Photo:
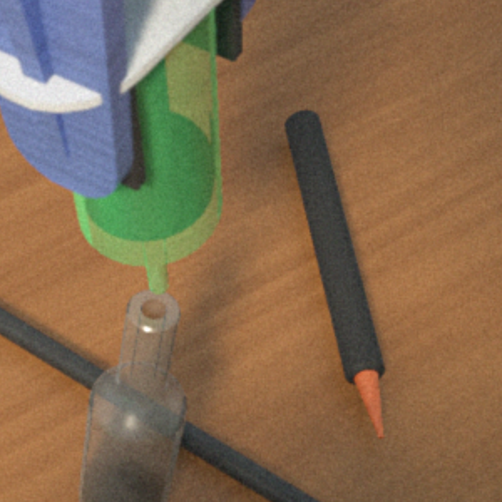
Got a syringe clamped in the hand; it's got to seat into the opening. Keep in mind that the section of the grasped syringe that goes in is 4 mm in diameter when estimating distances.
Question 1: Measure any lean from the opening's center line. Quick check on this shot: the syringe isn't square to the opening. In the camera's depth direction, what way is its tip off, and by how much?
Away from the camera, 8°
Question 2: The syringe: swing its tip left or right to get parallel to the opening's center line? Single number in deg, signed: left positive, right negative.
9
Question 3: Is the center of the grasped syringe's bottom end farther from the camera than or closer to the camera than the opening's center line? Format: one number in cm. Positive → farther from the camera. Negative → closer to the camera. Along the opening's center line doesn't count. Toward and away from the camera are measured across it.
0.29
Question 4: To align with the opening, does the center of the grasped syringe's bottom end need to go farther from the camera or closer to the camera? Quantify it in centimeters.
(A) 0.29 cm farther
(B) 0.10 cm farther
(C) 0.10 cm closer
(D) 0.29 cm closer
D
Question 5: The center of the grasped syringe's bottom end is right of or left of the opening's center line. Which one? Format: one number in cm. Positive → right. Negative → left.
0.02
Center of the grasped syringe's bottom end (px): (159, 286)
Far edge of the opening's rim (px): (155, 299)
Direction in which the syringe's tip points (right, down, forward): [0.16, 0.45, 0.88]
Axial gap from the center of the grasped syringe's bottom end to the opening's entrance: 0.26 cm
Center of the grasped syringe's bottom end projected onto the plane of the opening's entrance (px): (157, 296)
